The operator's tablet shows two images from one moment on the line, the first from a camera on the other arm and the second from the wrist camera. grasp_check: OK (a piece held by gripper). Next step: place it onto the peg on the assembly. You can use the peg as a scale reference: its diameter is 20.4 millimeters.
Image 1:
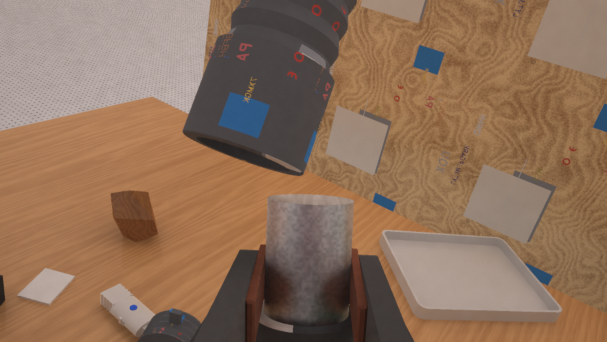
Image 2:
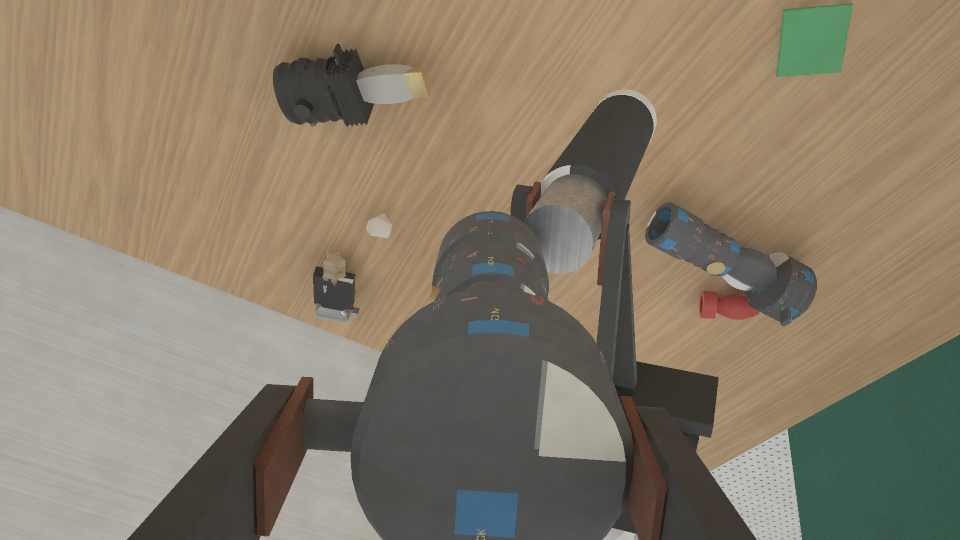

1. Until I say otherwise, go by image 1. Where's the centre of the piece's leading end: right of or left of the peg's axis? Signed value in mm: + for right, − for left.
-15.9

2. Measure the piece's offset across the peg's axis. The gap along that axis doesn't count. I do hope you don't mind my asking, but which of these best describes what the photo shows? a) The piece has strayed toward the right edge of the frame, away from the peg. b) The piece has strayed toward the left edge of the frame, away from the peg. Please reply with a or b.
b

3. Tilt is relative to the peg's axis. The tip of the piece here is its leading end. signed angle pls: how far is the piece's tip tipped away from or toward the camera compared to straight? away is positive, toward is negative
-9°

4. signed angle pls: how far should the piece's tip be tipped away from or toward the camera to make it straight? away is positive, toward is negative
+9°

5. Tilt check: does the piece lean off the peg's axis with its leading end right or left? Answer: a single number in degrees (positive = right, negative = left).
-17

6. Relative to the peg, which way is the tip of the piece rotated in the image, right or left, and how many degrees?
Left, 17 degrees

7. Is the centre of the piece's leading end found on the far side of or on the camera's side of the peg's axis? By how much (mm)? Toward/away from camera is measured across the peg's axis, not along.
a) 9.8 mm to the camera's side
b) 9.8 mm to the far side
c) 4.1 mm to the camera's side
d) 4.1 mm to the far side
c
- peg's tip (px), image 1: [310, 199]
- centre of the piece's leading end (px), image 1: [243, 154]
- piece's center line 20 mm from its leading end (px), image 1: [272, 73]
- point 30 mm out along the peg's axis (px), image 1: [316, 70]
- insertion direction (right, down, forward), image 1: [-0.04, 1.00, 0.06]
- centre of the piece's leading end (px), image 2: [490, 262]
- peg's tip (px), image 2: [556, 240]
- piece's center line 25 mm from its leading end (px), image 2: [490, 290]
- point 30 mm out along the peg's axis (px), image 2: [528, 287]
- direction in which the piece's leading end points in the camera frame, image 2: [0.01, -0.28, 0.96]
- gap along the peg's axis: 9.9 mm
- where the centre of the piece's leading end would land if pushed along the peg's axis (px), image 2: [500, 248]
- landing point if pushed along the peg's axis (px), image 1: [241, 198]
